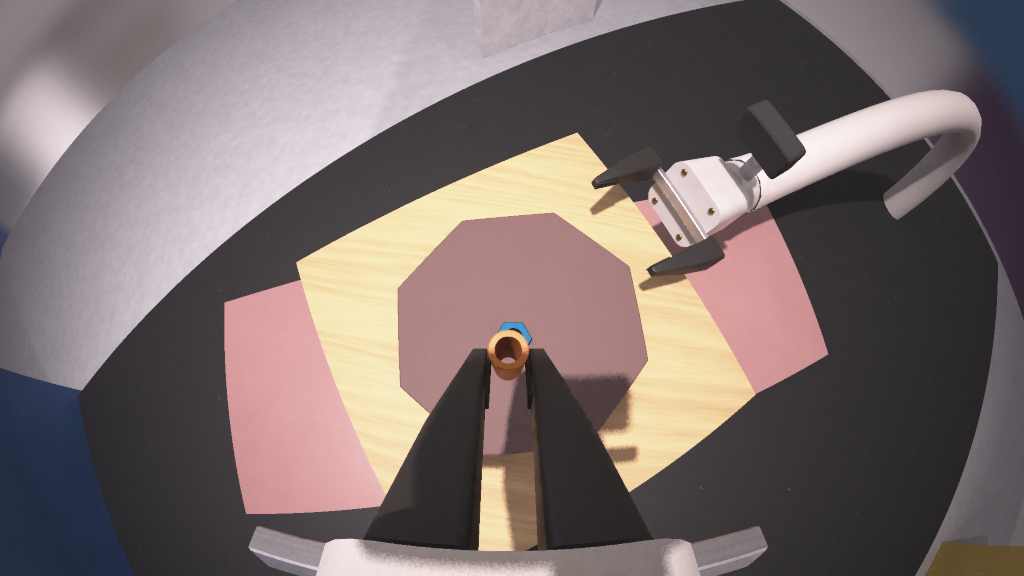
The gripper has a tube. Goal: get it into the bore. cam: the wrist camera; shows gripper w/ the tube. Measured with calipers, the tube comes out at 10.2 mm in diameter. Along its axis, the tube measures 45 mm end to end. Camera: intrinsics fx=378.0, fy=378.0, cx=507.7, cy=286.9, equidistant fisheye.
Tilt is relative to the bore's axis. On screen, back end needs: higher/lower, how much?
Higher, 2.6°

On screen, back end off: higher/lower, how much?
Lower, 2.6°

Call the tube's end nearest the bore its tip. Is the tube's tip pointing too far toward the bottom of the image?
No

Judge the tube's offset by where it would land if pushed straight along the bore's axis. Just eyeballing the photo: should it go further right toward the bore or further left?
It should go further right.

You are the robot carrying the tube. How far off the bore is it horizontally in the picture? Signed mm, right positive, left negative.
-2.7 mm

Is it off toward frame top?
No

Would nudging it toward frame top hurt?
No

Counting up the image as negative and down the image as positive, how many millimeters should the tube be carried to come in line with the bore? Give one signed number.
-26.4 mm
